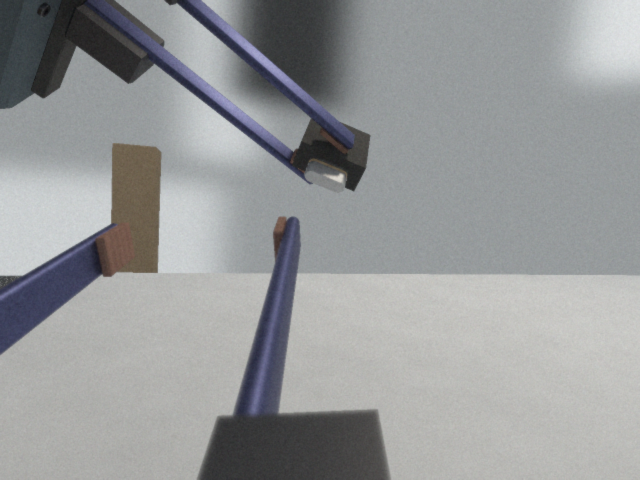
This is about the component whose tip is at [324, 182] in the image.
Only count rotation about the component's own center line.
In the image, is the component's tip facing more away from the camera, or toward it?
toward

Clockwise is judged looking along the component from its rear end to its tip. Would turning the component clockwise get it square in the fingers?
no
